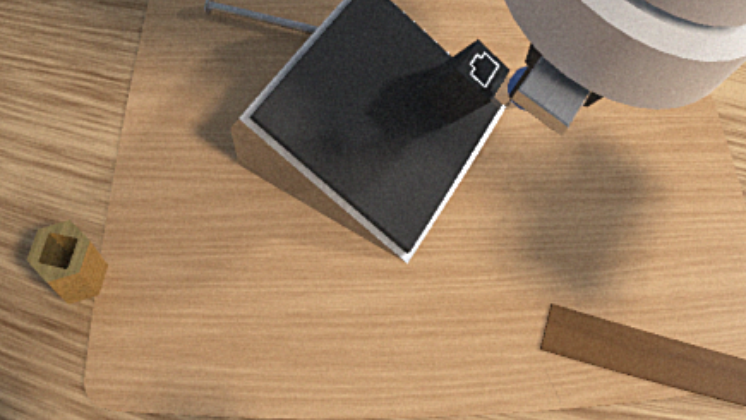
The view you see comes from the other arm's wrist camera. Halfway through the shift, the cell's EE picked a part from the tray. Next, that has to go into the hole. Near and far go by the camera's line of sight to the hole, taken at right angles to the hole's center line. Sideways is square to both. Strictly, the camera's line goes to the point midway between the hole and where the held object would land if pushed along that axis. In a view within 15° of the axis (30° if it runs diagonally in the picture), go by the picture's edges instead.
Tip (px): (502, 94)
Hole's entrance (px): (484, 69)
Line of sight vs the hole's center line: 41°
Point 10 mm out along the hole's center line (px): (499, 60)
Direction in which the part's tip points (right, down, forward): [-0.33, 0.08, 0.94]
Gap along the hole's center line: 3.1 mm
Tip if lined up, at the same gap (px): (489, 67)
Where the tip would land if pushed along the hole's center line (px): (497, 97)
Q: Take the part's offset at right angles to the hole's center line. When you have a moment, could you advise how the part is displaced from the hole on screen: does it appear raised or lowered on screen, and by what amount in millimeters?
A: Lowered, 11.8 mm
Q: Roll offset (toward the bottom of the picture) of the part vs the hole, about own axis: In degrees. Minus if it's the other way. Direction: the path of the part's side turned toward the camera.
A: -2
